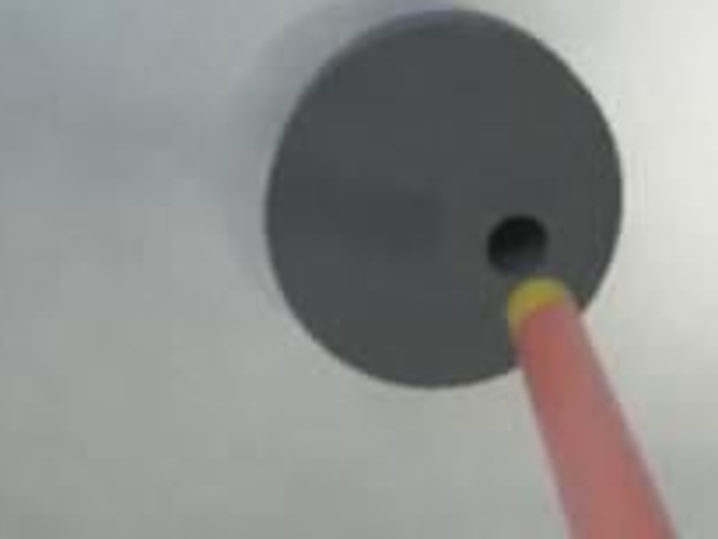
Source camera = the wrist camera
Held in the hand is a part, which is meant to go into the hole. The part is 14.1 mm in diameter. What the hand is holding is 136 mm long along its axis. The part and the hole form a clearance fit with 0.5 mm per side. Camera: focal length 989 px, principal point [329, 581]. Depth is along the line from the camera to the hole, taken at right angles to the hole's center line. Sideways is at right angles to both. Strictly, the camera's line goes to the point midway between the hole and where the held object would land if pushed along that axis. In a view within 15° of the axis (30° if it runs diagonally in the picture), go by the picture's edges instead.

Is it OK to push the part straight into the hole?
Yes. It's lined up and straight, so slide it straight in.
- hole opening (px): [517, 246]
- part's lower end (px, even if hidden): [539, 310]
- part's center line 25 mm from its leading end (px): [557, 359]
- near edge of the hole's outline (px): [506, 217]
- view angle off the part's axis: 23°
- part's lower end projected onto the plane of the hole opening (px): [516, 246]
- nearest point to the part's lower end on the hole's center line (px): [540, 310]
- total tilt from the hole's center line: 0°
